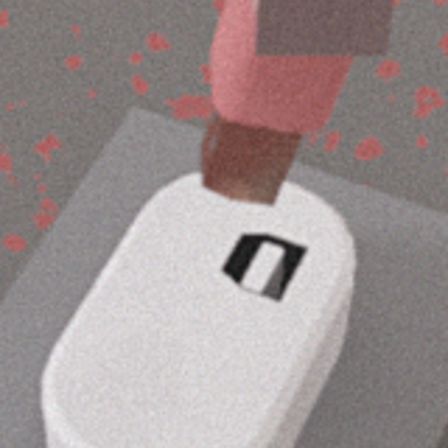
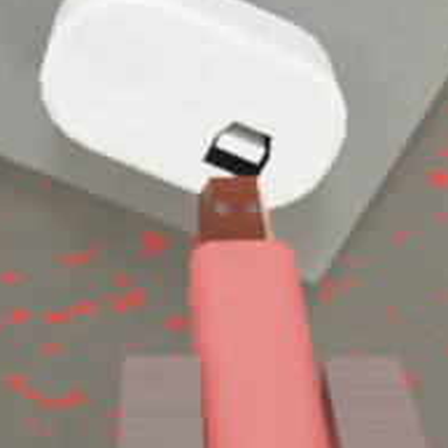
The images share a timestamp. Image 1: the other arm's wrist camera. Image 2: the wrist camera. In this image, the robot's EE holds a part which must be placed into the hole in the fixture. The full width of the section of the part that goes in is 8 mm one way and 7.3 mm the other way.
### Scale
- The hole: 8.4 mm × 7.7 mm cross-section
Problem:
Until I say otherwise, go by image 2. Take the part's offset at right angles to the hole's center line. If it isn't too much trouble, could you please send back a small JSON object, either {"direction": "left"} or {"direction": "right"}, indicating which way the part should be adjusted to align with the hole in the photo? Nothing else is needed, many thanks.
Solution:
{"direction": "right"}
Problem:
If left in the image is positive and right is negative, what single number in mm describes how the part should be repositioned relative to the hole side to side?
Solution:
-1.9 mm
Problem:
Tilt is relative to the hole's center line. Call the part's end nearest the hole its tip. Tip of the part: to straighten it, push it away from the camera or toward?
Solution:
Away
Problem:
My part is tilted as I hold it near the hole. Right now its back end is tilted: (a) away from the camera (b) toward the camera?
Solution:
a
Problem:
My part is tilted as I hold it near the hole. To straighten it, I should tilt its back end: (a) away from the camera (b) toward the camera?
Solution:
b
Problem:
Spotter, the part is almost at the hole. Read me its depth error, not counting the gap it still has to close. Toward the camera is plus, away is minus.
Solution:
+3.7 mm
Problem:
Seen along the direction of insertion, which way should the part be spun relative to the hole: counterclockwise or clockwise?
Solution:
It should be spun clockwise.
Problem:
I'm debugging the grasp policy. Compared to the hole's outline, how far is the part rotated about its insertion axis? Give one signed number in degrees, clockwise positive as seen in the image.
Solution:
-25°
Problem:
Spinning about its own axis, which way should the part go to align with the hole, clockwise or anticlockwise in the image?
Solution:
It should go clockwise.
